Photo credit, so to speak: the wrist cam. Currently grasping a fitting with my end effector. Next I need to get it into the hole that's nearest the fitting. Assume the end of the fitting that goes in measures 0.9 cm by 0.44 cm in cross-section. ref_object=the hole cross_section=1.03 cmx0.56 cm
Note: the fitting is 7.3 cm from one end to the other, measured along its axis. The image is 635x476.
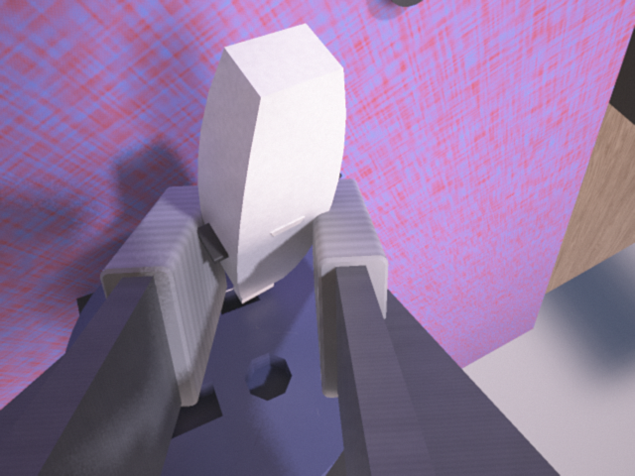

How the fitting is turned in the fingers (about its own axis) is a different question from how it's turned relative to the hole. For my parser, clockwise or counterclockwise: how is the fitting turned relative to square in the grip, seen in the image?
counterclockwise
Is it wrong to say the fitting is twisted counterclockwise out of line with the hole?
No
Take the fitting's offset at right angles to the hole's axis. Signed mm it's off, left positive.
-4.4 mm
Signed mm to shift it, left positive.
4.4 mm
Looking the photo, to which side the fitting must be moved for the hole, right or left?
Left
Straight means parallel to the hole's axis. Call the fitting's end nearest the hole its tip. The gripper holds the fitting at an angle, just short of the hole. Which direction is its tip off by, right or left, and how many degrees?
Left, 6 degrees
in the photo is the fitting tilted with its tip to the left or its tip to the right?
left
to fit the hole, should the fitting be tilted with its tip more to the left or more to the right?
right
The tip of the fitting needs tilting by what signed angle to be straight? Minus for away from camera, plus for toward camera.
+8°
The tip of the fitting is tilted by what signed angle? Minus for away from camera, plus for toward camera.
-8°
